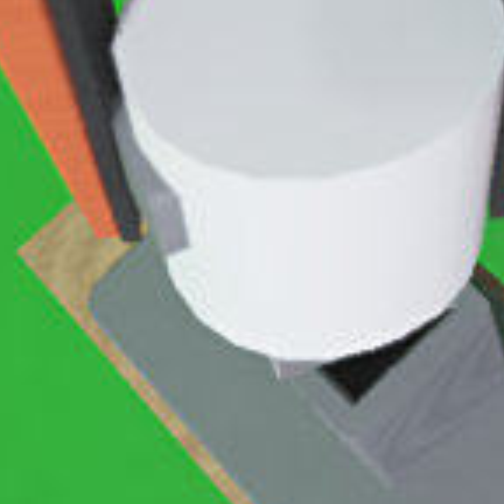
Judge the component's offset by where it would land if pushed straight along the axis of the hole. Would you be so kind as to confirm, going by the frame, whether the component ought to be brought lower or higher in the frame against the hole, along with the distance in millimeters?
Higher, 3.3 mm
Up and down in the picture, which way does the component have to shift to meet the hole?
Up
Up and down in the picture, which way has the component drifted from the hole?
Down
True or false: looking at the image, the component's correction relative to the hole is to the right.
True
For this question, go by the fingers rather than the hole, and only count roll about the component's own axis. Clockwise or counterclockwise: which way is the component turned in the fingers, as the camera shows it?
counterclockwise
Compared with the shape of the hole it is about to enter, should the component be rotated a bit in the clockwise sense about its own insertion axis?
No
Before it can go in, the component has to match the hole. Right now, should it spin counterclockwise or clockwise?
counterclockwise
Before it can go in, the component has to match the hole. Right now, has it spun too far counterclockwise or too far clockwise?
clockwise
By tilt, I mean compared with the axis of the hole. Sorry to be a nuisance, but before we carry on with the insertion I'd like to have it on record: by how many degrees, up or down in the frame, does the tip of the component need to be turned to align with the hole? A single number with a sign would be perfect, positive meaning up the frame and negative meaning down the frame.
+10°
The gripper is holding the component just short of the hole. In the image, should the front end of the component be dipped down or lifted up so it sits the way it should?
up
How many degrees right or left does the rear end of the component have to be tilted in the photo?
12° left.
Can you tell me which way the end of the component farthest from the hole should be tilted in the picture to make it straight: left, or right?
Left
